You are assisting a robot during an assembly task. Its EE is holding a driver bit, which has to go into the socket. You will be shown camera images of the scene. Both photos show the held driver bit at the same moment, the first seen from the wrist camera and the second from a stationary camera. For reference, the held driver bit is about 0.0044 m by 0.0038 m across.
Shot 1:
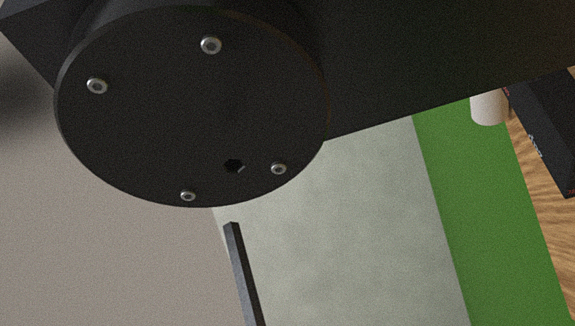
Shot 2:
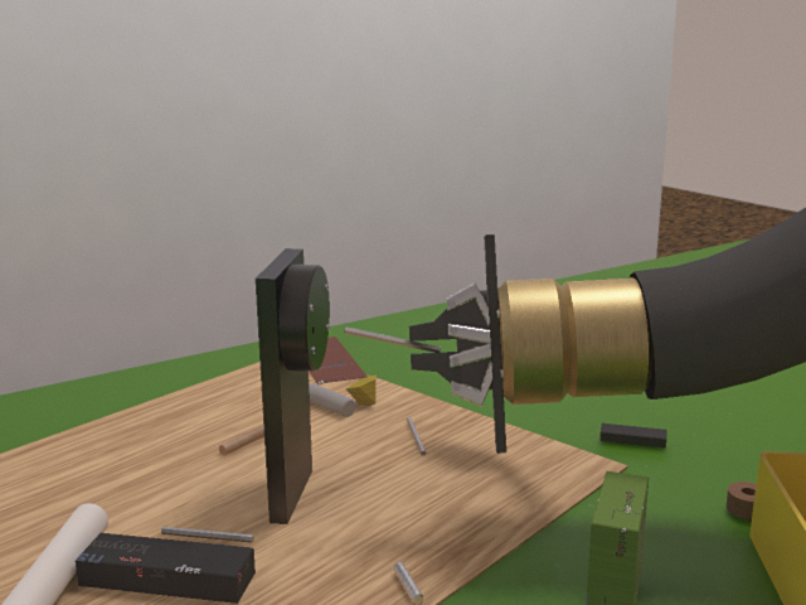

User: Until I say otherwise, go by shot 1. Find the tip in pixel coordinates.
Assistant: (230, 226)

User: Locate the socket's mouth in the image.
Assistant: (233, 166)

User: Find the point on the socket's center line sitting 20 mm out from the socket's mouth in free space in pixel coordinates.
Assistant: (236, 229)

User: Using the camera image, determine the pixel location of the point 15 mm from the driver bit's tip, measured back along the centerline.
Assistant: (244, 279)

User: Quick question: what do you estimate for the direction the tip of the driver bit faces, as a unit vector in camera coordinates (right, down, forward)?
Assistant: [-0.27, -0.68, 0.69]

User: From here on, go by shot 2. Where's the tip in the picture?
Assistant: (344, 329)

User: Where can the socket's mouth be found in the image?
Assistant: (313, 330)

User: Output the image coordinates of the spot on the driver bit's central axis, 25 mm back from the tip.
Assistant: (386, 338)

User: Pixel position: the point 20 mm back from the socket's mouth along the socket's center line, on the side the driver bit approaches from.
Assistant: (346, 332)

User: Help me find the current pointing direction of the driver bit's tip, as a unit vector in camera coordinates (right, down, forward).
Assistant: [-0.98, -0.21, 0.07]

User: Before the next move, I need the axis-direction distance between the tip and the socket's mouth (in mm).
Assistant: 18.8

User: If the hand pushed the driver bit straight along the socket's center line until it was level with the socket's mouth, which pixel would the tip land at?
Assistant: (313, 328)

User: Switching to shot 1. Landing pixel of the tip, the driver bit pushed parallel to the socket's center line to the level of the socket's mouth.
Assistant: (229, 167)

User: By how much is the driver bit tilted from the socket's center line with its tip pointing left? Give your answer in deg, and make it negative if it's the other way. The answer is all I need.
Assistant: +10

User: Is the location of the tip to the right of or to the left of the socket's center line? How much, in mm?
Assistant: 1.2 mm left

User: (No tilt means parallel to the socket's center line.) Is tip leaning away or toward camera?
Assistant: away

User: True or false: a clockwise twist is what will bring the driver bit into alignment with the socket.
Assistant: False

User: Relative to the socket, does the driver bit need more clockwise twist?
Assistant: No.
